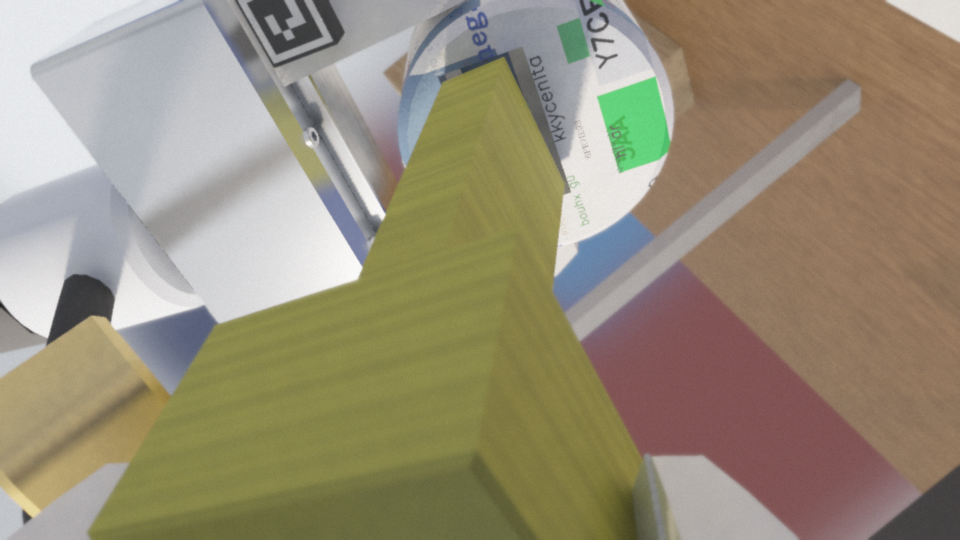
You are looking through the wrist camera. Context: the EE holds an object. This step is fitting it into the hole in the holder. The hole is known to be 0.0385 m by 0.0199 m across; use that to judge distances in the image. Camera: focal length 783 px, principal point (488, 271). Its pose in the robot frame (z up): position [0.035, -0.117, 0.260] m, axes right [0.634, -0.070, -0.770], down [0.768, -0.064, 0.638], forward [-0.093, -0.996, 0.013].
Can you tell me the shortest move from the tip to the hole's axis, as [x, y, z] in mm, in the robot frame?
[1.7, -1.4, 0.6]
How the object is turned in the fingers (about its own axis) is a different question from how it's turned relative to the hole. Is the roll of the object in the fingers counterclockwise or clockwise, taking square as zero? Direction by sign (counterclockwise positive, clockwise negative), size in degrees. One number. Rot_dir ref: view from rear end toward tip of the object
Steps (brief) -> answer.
Across its tip, its midline runs from (476, 145) to (535, 123)
Square in the fingers, that would run from (472, 132) to (538, 137)
So it's rolled about 27° counterclockwise
=> 27
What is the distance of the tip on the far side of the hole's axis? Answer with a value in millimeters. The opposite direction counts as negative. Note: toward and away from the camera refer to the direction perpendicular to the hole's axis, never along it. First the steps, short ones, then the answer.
Tip at (505, 134), hole at (507, 137)
Gap along the axis ≈ 3.3 mm
Pushed straight in, it lands at (504, 128)
Its miss has a component of 8.8 px towards the camera
Scale that way ≈ 3.98 px/mm
Offset = 8.8 / 3.98 = 2.2 mm
=> -2.2
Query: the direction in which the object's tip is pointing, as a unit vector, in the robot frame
[-0.45, -0.75, -0.48]
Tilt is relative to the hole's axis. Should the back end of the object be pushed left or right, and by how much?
Right, 10°
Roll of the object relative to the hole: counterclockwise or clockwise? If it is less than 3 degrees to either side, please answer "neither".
counterclockwise
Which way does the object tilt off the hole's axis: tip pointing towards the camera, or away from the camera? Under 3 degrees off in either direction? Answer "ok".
ok
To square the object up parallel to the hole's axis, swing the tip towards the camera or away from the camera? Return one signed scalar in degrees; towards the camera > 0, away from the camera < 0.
-2
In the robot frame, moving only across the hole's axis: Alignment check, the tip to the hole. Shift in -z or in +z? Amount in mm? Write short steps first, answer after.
Move right ≈ 0.4 mm, along [0.54, -0.02, -0.84]
Move away from the camera ≈ 2.2 mm, along [0.66, -0.62, 0.43]
z: 0.4 × -0.84 + 2.2 × 0.43 = 0.6 mm
=> +z, 0.6 mm
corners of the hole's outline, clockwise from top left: (437, 76), (522, 46), (571, 192), (494, 217)
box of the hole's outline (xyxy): [437, 46, 571, 217]
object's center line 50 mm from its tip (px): (472, 266)
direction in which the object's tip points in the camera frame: [0.14, -0.61, 0.78]
